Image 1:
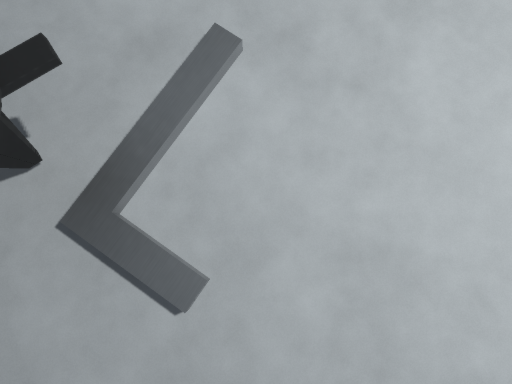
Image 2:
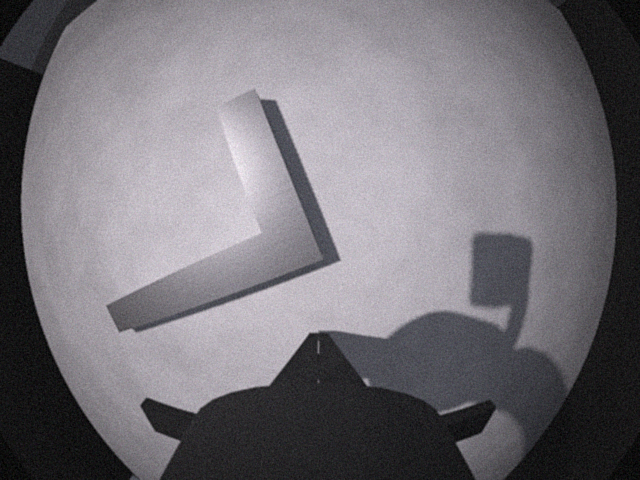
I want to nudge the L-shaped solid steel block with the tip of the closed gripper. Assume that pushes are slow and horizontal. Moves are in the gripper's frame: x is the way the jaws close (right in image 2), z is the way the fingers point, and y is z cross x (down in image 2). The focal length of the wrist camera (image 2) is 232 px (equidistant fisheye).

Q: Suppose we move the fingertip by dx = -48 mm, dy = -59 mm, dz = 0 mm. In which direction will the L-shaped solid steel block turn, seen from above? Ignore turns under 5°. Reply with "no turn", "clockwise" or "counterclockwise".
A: counterclockwise

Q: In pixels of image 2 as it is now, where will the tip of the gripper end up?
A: (232, 237)
